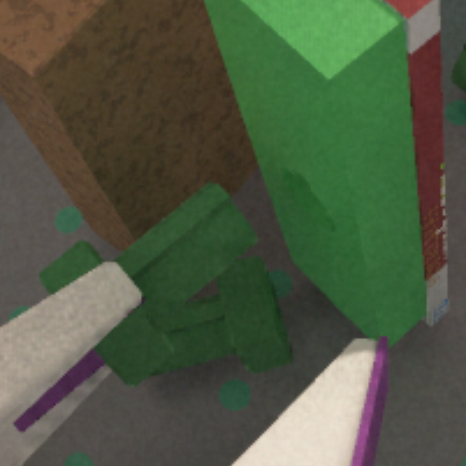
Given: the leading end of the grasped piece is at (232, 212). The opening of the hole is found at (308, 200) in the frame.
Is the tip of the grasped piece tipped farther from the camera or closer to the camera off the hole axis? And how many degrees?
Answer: farther, 0.1°
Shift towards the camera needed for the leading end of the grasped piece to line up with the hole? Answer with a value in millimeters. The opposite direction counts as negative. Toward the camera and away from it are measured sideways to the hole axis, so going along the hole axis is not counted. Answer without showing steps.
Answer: +7
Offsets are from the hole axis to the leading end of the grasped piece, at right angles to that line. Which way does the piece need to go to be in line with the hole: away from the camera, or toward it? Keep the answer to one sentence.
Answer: It needs to go toward the camera.
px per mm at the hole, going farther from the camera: 1.1
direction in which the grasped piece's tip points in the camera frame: [0.72, -0.60, 0.36]
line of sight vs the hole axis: 78.0°
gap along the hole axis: 12 mm
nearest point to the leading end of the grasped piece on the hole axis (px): (262, 239)
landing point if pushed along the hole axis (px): (277, 175)
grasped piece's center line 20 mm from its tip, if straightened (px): (154, 276)
